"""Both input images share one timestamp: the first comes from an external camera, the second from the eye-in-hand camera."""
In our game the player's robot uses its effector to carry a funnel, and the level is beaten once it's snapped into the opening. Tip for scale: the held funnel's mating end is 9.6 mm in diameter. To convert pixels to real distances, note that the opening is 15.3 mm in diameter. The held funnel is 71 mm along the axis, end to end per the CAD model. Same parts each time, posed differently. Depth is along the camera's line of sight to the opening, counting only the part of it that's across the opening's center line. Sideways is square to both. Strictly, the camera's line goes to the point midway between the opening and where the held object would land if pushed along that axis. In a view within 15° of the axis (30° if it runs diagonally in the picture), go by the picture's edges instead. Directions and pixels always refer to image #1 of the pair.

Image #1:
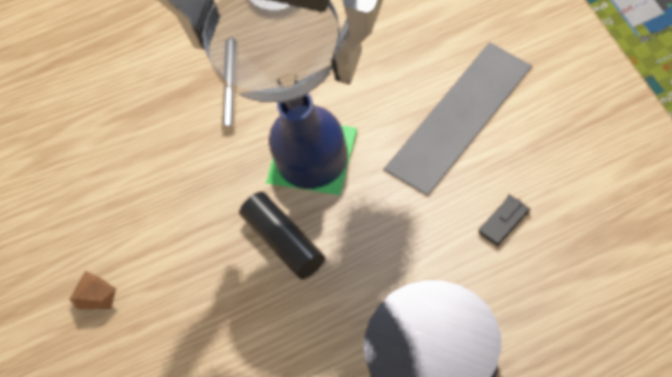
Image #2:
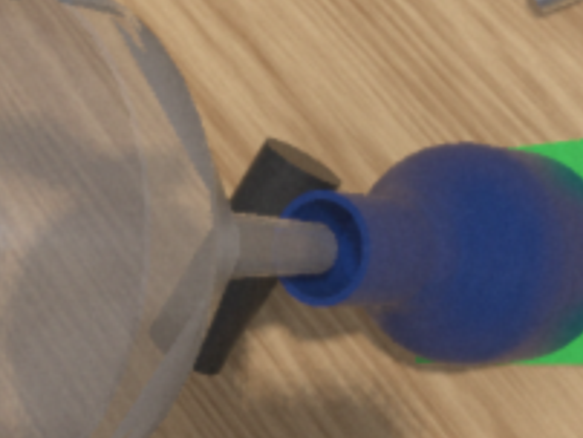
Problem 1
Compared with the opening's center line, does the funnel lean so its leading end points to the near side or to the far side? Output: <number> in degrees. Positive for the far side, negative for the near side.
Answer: 0

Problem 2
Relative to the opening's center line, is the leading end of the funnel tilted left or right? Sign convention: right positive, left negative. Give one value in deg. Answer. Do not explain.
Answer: 0
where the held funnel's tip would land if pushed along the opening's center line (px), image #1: (294, 103)

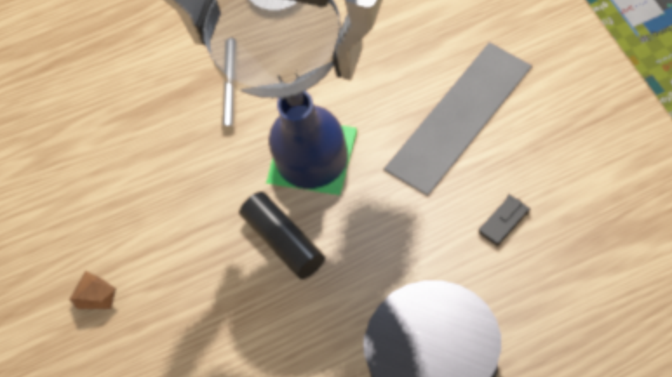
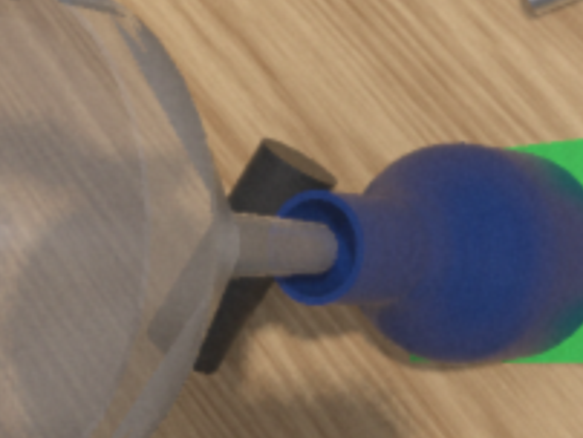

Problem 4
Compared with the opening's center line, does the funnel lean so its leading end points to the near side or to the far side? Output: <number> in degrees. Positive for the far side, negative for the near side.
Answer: 0

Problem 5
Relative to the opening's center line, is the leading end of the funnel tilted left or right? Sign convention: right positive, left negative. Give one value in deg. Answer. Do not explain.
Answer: 0
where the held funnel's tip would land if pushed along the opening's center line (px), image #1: (296, 101)

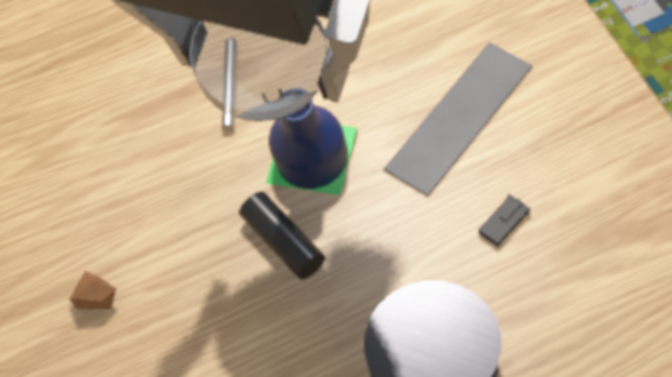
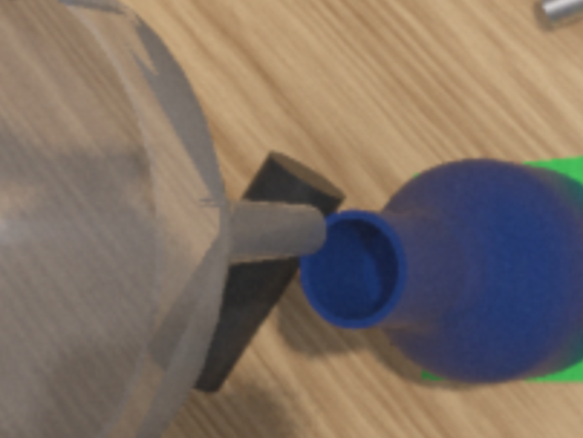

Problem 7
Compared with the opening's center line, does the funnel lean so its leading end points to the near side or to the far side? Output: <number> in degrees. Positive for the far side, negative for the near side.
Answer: +2

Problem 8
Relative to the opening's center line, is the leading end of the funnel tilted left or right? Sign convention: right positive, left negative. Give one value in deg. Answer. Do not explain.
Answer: -1
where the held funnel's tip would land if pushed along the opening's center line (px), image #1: (278, 115)
